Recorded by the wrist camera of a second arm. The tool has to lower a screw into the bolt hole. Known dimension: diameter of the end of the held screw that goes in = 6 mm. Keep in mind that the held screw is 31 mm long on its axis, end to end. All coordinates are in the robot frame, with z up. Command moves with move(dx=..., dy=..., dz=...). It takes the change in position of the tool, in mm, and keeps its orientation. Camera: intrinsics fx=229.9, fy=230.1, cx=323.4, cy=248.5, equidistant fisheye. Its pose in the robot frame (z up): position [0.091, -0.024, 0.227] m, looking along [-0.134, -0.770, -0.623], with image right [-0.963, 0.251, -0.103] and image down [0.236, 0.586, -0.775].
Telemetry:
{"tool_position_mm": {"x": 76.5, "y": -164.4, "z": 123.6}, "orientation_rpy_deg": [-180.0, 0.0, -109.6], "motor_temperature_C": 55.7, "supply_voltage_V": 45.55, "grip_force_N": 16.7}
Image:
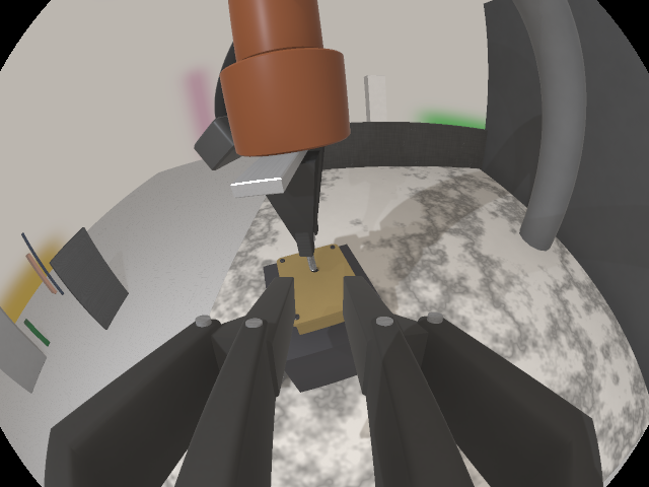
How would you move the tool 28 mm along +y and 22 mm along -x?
move(dx=-22.0, dy=28.0, dz=0.0)
